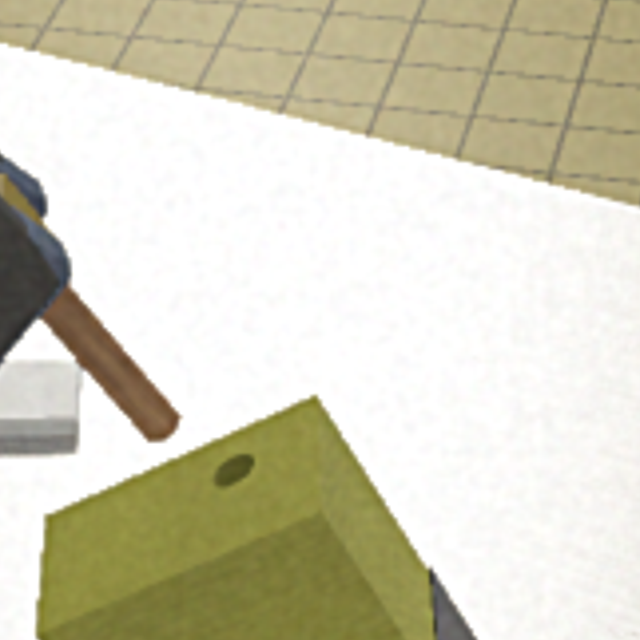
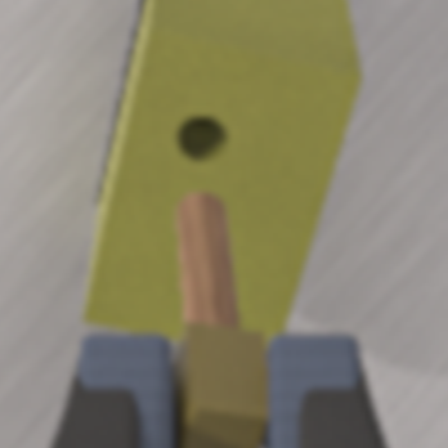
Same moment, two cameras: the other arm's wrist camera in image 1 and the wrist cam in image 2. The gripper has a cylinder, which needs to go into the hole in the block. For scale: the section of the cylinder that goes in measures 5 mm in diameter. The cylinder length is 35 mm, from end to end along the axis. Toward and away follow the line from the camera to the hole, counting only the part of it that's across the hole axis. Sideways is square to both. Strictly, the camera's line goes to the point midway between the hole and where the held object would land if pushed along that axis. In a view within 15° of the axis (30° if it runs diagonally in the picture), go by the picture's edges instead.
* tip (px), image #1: (165, 430)
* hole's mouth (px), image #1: (233, 470)
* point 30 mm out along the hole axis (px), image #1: (96, 267)
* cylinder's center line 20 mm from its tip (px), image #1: (60, 307)
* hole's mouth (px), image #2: (202, 138)
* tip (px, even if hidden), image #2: (201, 209)
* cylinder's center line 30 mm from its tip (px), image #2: (219, 399)
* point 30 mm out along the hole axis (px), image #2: (197, 283)
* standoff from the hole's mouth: 9 mm
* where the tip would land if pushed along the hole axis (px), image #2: (202, 170)
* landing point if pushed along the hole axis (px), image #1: (205, 487)
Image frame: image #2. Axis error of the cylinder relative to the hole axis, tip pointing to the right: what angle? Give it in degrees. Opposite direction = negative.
-4
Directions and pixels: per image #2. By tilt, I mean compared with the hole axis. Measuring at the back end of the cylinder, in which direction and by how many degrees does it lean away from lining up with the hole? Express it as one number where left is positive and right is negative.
-4°
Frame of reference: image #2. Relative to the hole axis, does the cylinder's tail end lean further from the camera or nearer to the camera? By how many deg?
further, 5°
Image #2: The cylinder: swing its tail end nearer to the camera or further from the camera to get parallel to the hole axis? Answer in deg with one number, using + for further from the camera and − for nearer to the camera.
-5
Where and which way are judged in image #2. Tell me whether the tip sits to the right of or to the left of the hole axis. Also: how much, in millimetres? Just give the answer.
0 mm
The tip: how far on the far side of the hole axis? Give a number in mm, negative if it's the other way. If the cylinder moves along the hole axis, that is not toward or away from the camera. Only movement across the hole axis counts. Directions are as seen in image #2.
+4
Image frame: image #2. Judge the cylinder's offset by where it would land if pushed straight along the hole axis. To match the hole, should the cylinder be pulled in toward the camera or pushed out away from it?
Pulled in
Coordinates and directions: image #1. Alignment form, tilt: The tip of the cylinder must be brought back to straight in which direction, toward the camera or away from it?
The tip must be brought back 3° toward the camera.
